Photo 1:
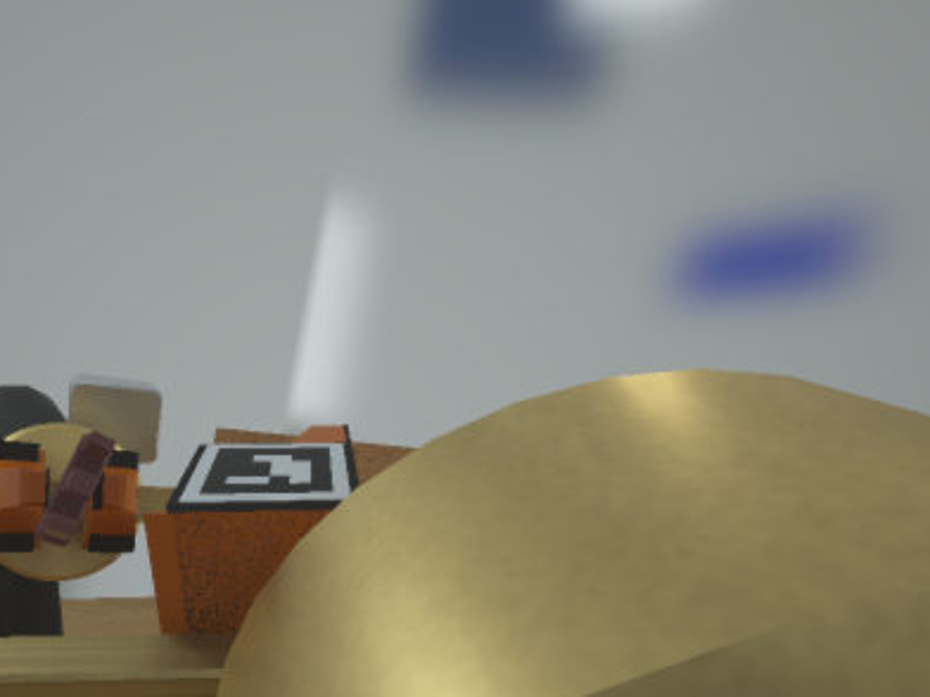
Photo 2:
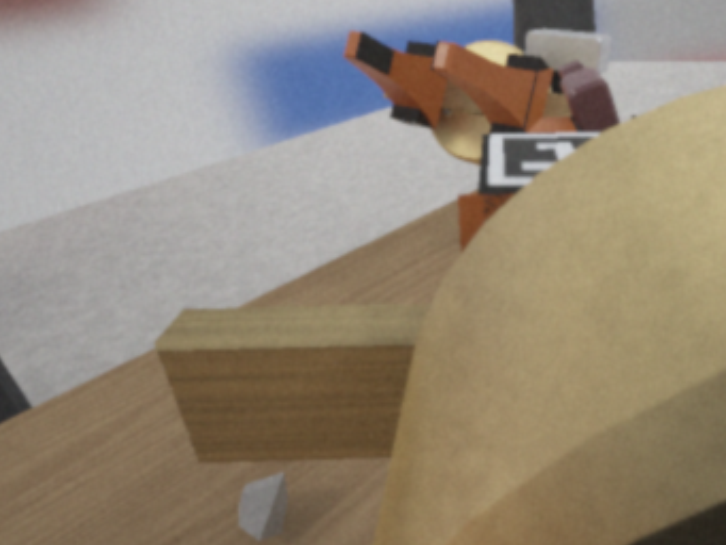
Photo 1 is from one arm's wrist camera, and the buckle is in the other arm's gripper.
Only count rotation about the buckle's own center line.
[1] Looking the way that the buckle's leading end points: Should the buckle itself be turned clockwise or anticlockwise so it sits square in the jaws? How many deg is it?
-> Clockwise, 20.6°
